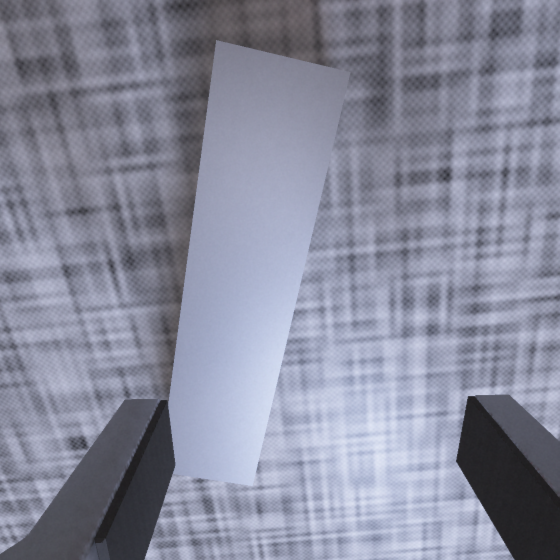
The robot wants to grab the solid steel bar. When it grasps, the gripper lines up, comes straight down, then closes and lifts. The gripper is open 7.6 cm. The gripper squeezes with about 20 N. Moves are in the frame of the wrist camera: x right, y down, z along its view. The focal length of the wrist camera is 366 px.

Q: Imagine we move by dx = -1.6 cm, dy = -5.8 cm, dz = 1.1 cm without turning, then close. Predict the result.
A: It swings in the fingers, since they grip too far from its center of mass.

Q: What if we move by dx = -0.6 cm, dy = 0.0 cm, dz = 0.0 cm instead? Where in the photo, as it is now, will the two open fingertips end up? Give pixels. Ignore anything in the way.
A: (150, 432) and (439, 429)

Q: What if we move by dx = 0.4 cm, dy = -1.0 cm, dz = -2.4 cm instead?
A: (154, 434) and (540, 429)

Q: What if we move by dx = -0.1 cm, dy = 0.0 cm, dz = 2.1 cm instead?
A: (189, 405) and (426, 402)
